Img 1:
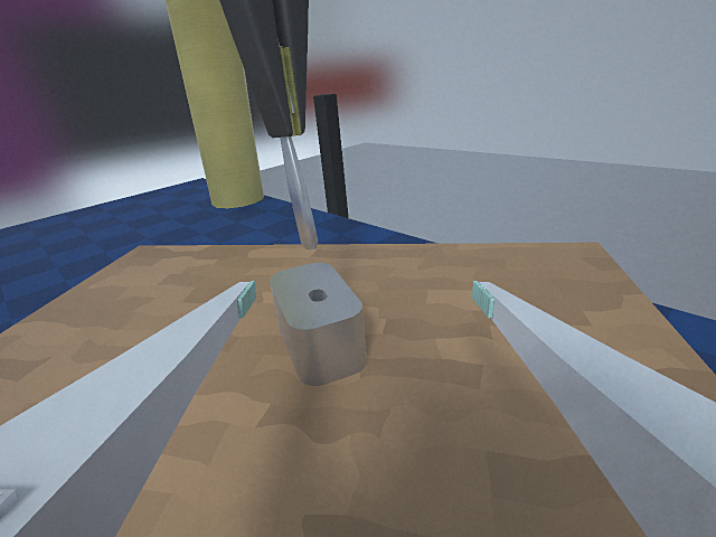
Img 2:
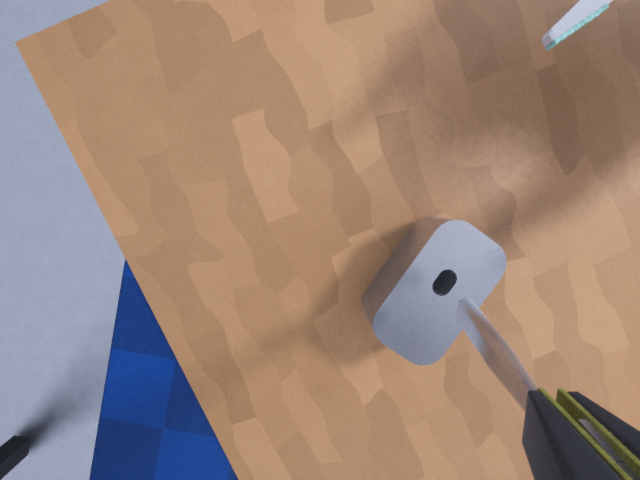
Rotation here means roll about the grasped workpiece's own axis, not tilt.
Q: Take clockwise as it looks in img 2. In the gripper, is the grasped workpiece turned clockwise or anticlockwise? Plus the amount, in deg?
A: 5 degrees clockwise
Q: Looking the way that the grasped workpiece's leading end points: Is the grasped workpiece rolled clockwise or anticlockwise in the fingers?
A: Clockwise
